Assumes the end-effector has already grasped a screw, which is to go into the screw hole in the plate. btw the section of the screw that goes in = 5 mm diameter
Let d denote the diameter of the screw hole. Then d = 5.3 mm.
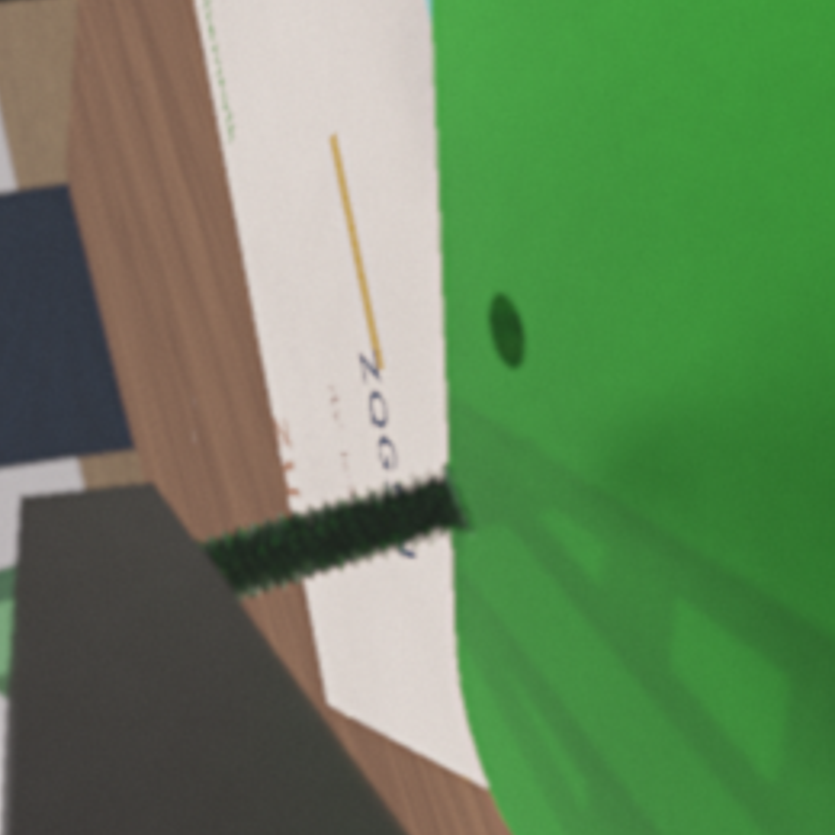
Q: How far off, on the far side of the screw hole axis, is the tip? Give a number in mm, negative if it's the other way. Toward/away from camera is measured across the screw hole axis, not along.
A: -0.9

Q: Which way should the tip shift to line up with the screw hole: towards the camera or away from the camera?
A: Away

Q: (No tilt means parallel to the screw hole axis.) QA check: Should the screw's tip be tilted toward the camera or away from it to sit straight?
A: The tip should be tilted 22° away from the camera.

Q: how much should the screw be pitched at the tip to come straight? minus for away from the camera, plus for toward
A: -22°
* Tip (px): (462,497)
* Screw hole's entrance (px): (506,331)
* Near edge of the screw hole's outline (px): (523,326)
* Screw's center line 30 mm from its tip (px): (47,621)
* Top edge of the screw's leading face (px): (448,461)
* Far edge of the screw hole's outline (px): (490,335)
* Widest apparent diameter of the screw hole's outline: 79 px
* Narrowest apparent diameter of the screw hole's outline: 33 px
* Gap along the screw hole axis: 5.9 mm
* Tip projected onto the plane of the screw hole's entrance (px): (548,484)
